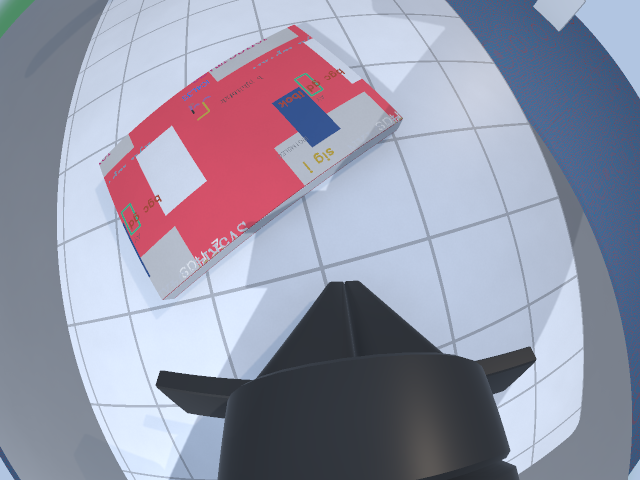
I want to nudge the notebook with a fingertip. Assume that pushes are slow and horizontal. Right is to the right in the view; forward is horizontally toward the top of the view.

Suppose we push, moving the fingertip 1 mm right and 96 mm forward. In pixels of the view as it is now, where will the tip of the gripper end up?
(341, 84)

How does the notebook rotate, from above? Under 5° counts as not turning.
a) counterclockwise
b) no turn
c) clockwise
a
